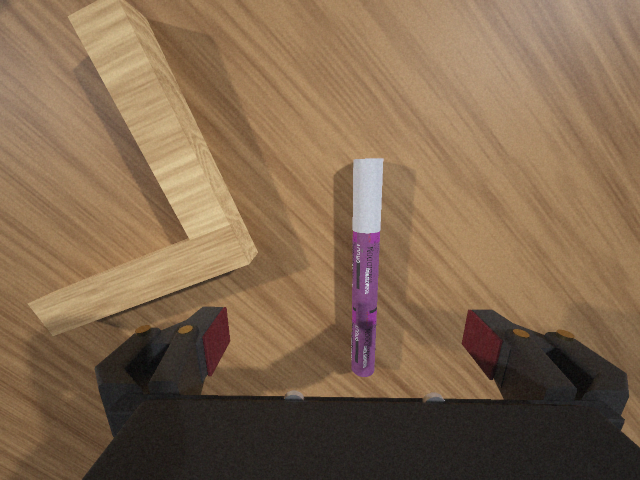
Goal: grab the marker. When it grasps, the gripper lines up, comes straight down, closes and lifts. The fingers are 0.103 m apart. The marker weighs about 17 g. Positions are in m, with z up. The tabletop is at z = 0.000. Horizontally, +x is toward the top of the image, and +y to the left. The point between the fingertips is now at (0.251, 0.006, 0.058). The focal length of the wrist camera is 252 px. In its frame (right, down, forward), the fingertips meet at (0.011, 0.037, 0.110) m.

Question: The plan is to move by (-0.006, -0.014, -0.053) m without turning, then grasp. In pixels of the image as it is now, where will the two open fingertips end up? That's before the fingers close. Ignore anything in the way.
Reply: (280, 282) and (440, 284)

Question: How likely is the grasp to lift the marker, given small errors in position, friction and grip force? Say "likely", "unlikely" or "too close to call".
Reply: likely
